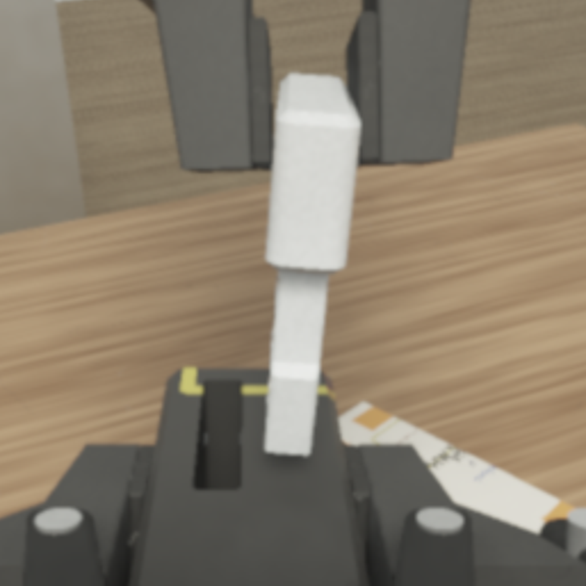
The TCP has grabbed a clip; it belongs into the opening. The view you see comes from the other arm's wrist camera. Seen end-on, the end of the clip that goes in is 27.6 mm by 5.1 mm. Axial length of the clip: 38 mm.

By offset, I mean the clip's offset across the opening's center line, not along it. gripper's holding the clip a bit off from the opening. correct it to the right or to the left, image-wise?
to the left
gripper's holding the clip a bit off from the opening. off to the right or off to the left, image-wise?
to the right
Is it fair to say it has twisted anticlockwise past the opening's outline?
No
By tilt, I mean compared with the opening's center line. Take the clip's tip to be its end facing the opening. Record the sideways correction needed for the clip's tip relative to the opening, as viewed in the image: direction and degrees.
Right, 4°
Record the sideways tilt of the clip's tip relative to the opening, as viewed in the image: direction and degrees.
Left, 4°
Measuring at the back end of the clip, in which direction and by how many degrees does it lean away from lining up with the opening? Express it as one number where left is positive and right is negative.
-4°
